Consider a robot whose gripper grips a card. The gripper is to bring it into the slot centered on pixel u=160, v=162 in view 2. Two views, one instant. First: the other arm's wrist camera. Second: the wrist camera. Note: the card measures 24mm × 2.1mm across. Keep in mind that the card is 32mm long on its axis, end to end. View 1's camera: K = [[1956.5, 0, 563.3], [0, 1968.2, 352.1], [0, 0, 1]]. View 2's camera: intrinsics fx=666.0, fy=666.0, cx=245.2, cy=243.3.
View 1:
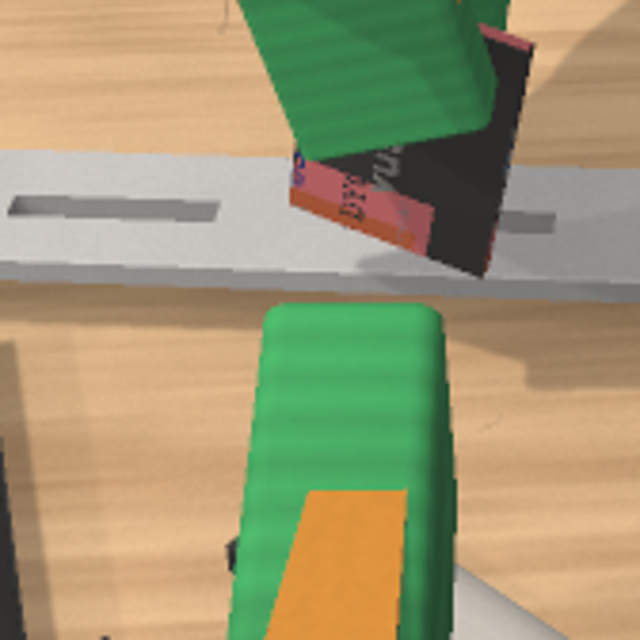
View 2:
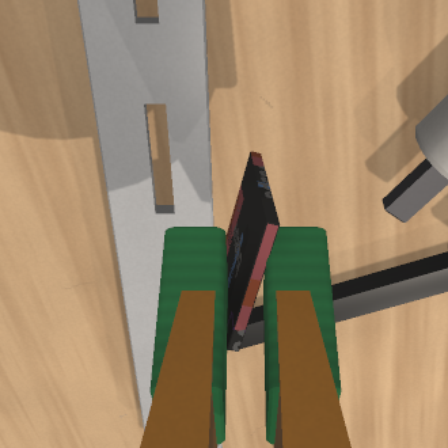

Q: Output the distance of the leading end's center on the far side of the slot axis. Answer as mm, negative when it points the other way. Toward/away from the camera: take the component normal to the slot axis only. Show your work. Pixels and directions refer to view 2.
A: View 2: leading end at (239, 207), slot at (160, 162)
View 1: leading end at (388, 237), slot at (449, 219)
Let g be the gap along the axis, d the offset away from view 2's camera, and s the offset to the right in view 2
s ≈ 16.5 mm
In view 2 it looks 6.4 mm out along the axis: 0.52 g + 0.85 d - 0.1 s = 6.4
In view 1 it looks -1.6 mm out along the axis: 0.79 g + 0.14 d - 0.6 s = -1.6
Solving: g = 9.9 mm, d = 3.4 mm
Answer: 3.4
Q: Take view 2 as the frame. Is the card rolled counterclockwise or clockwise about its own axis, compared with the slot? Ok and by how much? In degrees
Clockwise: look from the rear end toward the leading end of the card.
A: 16° clockwise
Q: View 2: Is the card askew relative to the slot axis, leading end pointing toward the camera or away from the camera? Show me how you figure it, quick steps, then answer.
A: Leading end at (239, 207)
30 mm back along its center line: (251, 284)
If it were straight, that would be at (242, 312)
The difference has a component of 26.1 px toward the camera
At about 4.57 px/mm, that's 26.1 / 4.57 = 5.7 mm
Its rear end leans asin(5.7 / 30) = 11° that way, so its leading end points away from the camera
Answer: away
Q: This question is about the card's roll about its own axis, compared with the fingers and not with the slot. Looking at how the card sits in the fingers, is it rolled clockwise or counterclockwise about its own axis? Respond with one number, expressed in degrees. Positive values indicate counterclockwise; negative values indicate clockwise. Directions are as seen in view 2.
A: -15
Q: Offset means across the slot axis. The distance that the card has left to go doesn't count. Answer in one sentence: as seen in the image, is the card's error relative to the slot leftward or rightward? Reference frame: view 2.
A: Its error is rightward.
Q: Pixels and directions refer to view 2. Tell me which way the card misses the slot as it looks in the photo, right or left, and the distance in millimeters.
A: Right, 16.5 millimeters
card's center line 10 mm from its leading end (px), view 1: (398, 170)
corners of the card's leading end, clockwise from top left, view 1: (296, 195), (488, 269), (481, 280), (288, 206)
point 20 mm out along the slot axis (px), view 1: (441, 83)
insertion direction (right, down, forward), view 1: [0.01, 0.74, 0.67]
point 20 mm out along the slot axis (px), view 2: (152, 219)
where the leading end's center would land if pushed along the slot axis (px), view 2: (238, 180)
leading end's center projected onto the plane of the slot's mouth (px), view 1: (393, 303)
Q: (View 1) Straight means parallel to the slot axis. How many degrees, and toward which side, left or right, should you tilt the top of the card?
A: 10 degrees, left
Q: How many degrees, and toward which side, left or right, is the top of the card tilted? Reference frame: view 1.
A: 10 degrees, right
